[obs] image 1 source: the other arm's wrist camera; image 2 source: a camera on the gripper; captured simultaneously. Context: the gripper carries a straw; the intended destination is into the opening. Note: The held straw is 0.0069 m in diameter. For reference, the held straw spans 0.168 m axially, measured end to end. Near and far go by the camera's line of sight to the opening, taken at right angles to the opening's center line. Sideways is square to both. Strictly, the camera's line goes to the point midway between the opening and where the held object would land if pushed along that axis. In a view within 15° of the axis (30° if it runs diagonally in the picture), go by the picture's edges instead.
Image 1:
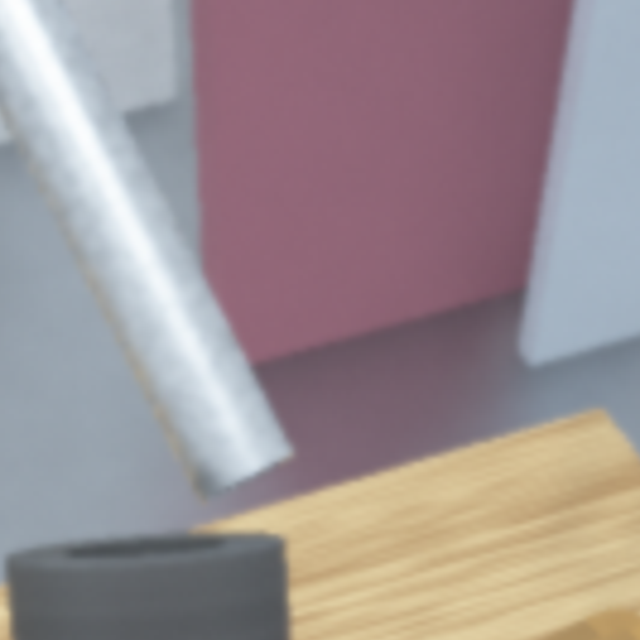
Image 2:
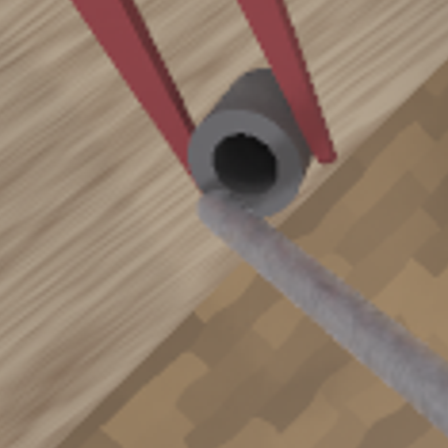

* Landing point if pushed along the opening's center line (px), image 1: (250, 533)
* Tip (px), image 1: (246, 479)
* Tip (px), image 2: (218, 210)
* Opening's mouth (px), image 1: (144, 547)
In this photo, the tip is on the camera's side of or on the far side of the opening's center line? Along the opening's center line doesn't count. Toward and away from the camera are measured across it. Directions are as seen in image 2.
Far side
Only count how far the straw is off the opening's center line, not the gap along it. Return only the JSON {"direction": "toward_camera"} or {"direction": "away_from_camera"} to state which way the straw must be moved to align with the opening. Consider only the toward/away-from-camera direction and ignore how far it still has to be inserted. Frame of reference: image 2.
{"direction": "toward_camera"}
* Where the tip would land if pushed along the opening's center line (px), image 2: (222, 204)
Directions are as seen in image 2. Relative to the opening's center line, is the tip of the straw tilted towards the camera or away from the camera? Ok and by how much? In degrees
Away, 17 deg
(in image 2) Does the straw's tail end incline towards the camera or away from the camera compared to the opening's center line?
Towards
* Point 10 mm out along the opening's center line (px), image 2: (236, 180)
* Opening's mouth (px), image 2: (245, 165)
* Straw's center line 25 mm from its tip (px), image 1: (70, 135)
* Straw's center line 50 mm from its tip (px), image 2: (319, 292)
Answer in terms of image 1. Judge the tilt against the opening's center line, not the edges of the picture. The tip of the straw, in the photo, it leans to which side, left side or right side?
right
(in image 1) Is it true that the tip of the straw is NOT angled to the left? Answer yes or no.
yes
